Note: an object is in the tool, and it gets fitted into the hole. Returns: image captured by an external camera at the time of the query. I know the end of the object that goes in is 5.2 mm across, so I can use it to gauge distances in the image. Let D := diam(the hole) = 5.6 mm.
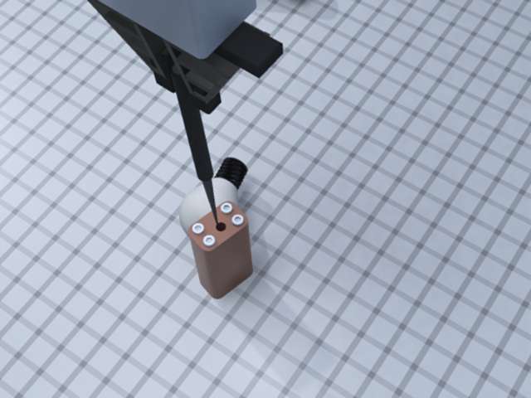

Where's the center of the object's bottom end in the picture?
(217, 223)
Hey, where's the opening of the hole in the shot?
(220, 226)
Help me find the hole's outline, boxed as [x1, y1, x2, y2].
[215, 222, 226, 231]
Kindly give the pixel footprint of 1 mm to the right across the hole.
1.9
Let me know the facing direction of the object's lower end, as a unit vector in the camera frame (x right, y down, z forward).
[0.07, 0.51, 0.86]
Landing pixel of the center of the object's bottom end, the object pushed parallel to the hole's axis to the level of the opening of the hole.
(218, 229)
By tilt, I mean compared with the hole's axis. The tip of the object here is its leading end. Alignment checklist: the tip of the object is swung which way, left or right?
right
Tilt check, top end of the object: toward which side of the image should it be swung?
Right
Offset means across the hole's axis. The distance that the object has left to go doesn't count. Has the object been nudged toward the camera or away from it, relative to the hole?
Toward it
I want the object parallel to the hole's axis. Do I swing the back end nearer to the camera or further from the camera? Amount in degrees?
further, 1 degree
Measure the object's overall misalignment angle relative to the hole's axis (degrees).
2 degrees
